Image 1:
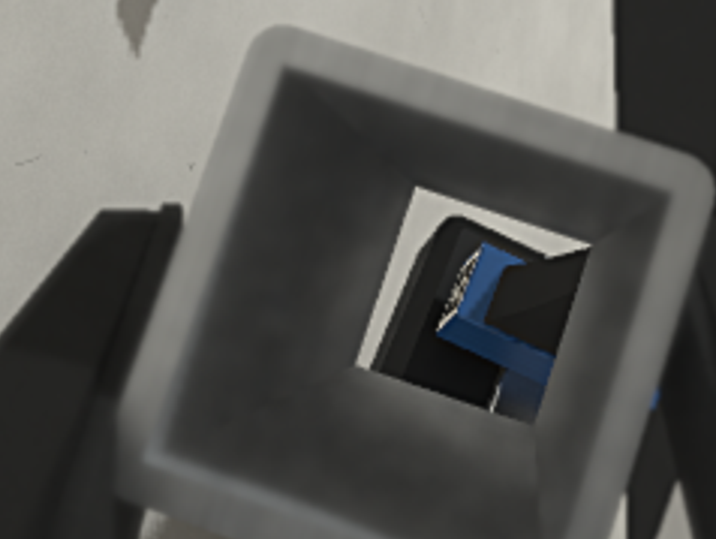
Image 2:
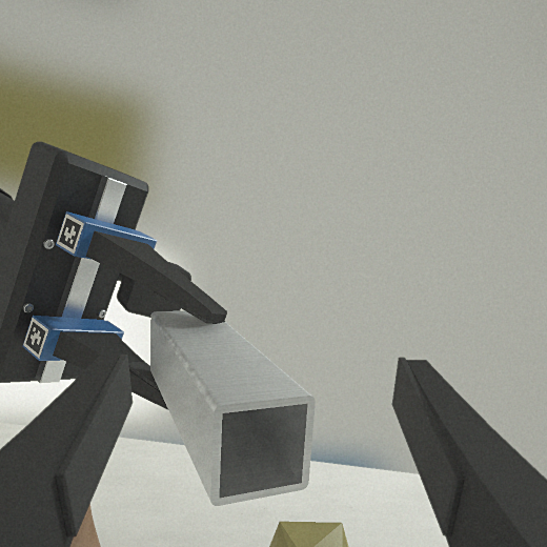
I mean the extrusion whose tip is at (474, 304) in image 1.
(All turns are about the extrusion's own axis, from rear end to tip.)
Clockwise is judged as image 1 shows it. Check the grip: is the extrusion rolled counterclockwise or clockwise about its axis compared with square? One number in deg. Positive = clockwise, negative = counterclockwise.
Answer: 18
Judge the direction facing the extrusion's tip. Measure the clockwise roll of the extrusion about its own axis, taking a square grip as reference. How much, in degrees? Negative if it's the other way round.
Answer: -18
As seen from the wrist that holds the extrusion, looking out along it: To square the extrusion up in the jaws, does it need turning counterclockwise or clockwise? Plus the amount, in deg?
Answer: counterclockwise, 18 degrees
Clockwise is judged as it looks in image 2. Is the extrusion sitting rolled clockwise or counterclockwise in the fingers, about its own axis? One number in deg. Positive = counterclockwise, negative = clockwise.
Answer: 18
